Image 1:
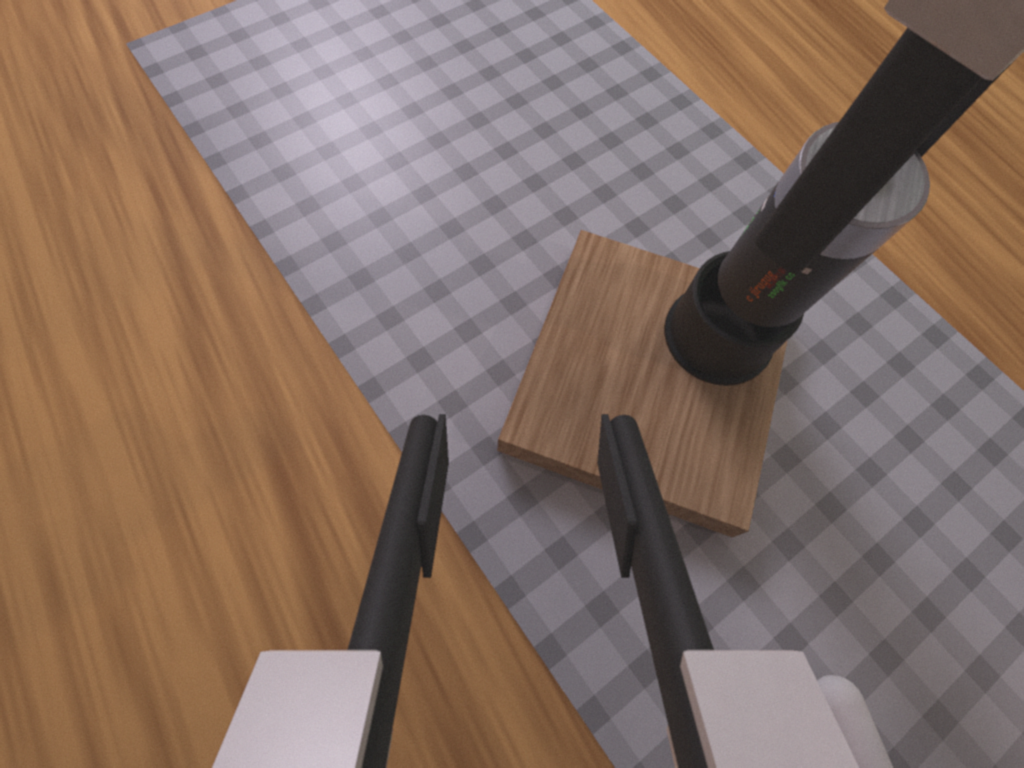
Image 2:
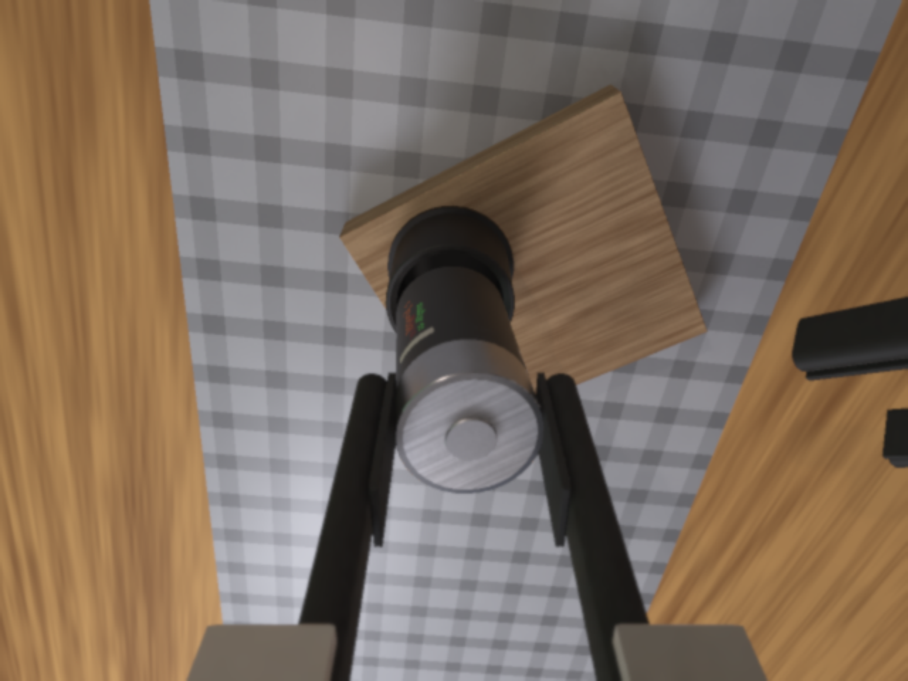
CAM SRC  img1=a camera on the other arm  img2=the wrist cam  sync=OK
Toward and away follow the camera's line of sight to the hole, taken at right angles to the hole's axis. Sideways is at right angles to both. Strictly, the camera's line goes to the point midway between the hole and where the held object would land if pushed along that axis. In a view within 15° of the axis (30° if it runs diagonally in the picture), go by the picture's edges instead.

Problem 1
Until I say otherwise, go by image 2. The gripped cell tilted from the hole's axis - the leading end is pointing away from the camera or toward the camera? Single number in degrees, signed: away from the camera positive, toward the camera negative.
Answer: 2

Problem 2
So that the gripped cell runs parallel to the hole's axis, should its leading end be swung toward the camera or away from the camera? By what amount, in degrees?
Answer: toward, 2°

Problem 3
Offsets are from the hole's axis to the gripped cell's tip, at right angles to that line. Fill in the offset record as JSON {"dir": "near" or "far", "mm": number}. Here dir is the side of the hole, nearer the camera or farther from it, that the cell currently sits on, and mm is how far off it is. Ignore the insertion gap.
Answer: {"dir": "near", "mm": 1.6}

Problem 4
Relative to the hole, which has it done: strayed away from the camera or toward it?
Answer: toward

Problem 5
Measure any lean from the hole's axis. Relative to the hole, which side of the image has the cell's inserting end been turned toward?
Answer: Left

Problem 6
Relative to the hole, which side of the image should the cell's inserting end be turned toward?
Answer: Right

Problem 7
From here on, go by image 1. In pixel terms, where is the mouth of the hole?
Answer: (748, 296)

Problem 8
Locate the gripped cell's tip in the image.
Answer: (764, 284)

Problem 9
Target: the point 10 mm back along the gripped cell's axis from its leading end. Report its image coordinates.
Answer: (776, 270)

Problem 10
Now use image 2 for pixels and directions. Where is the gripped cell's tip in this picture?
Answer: (450, 316)

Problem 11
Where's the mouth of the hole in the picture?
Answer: (450, 305)

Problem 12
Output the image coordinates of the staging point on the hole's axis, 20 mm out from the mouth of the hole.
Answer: (449, 336)

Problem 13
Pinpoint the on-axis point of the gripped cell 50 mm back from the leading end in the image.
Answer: (466, 409)

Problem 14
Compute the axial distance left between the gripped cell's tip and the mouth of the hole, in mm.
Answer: 10.4 mm

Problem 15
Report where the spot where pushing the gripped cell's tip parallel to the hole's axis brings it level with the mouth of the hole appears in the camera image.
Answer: (450, 301)

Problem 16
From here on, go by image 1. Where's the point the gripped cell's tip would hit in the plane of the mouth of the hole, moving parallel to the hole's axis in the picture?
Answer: (752, 299)
